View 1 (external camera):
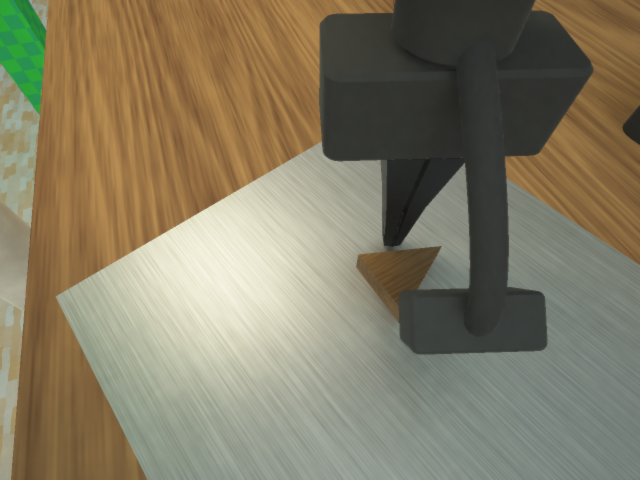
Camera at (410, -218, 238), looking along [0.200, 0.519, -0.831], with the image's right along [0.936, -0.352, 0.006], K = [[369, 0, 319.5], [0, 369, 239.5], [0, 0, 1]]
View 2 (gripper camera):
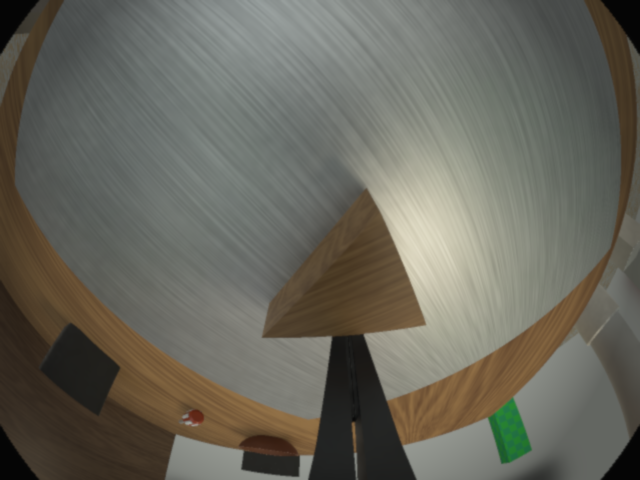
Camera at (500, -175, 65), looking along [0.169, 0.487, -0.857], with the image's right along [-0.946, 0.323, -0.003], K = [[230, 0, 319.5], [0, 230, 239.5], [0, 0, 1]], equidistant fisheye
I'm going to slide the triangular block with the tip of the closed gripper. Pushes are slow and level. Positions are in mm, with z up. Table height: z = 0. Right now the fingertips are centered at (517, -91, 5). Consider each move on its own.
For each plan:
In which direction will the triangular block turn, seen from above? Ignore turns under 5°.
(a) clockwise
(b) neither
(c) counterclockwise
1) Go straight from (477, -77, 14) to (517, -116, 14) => a
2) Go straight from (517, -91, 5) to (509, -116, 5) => b
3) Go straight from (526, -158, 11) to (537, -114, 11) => c
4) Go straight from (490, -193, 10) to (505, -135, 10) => a
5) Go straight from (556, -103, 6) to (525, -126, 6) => a
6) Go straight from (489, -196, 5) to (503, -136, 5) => a
